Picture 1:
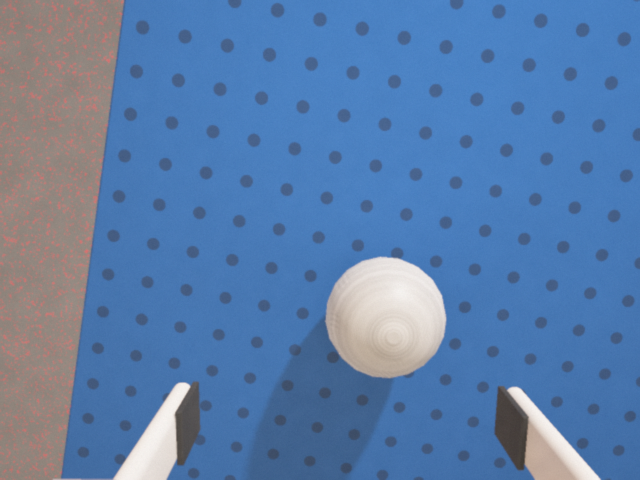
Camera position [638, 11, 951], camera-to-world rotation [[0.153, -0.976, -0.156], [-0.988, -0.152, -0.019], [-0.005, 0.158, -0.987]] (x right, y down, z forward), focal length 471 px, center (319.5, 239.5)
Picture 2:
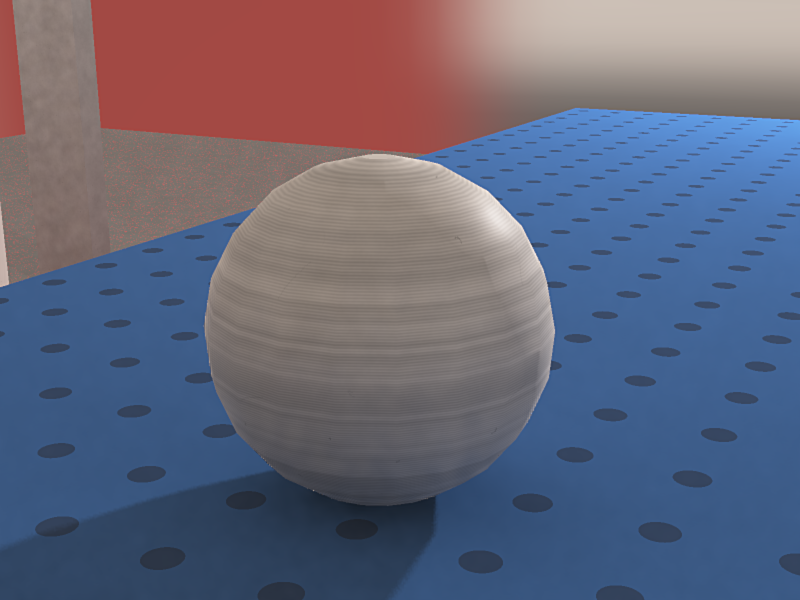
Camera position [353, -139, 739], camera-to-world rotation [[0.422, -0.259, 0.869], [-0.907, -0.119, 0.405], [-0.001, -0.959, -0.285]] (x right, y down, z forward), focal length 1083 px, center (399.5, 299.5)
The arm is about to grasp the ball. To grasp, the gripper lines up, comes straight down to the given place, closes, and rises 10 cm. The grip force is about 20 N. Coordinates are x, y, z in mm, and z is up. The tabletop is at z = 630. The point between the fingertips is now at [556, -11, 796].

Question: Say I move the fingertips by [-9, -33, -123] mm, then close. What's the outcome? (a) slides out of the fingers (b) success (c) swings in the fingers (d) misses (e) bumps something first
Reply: b

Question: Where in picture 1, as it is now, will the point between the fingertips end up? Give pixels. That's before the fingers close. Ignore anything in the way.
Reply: [388, 327]

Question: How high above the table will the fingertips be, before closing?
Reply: 43 mm

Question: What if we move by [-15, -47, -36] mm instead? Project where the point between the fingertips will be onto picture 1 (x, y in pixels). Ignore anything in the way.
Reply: [444, 411]

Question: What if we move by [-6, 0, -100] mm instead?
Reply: [336, 326]

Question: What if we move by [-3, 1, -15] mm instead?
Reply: [343, 393]

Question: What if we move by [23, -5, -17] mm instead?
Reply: [367, 330]

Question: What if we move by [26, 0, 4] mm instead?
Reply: [360, 342]

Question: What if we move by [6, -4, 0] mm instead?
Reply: [361, 392]

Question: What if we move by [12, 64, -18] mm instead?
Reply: [186, 331]
